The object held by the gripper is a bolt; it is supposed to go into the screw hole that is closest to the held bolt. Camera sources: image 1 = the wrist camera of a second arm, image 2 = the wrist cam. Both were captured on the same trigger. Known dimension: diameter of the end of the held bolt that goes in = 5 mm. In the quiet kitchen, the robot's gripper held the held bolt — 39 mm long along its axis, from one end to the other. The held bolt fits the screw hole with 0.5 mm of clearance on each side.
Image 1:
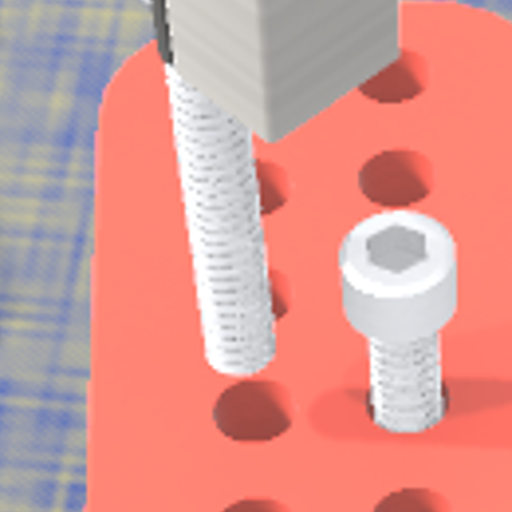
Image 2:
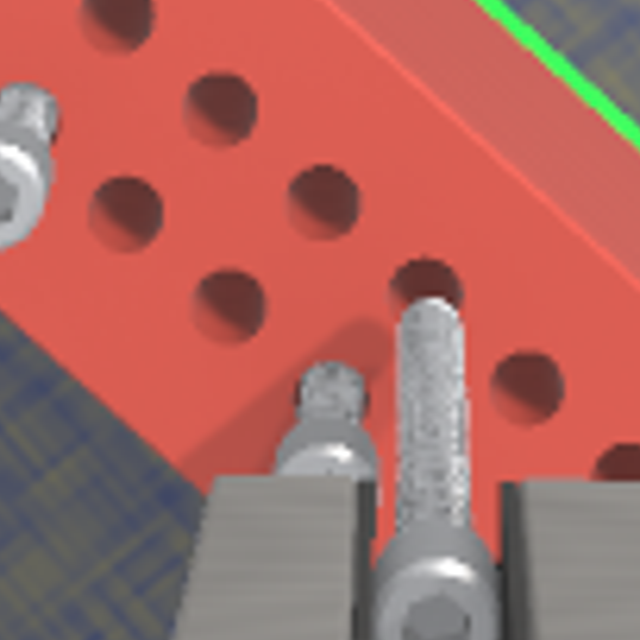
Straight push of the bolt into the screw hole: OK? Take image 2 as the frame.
Yes. It's lined up and straight, so guide it straight in.
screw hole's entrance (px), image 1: (254, 410)
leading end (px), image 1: (241, 351)
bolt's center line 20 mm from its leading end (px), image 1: (213, 139)
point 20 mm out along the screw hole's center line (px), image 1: (227, 208)
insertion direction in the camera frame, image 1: [0.10, 0.56, 0.82]
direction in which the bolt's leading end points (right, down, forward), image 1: [0.10, 0.56, 0.82]
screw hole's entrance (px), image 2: (424, 296)
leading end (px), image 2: (430, 329)
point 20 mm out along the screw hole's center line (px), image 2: (427, 422)
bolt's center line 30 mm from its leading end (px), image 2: (434, 546)
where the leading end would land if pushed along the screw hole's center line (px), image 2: (429, 294)
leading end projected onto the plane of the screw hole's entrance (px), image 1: (249, 409)
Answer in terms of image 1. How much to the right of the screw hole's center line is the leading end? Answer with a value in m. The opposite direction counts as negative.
-0.0003
